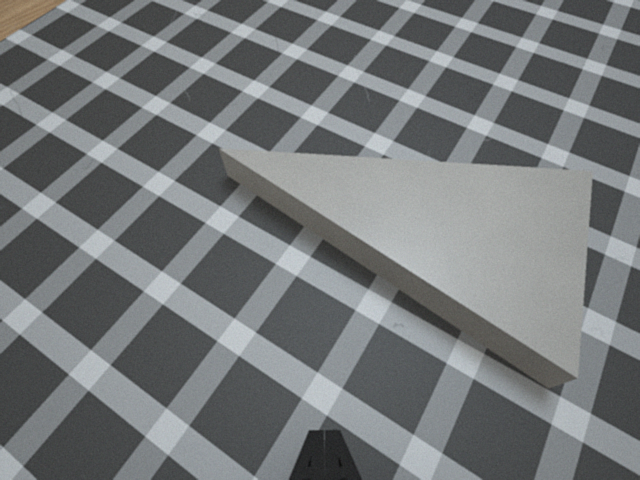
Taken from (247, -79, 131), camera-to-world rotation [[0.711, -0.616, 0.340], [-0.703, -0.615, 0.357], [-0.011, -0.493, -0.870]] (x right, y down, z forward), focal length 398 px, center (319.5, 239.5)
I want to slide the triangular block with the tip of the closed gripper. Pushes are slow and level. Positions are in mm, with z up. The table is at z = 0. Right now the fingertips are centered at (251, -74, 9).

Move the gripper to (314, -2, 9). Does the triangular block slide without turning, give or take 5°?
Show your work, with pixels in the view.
The push goes from (324, 439) to (307, 166).
In the view, it goes mostly up.
The center of mass is at (442, 230).
The push's line passes left of the center of mass.
Pushing up, left of the center of mass, turns it clockwise.
Answer: No

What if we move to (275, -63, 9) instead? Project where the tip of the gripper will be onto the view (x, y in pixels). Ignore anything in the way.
(353, 347)
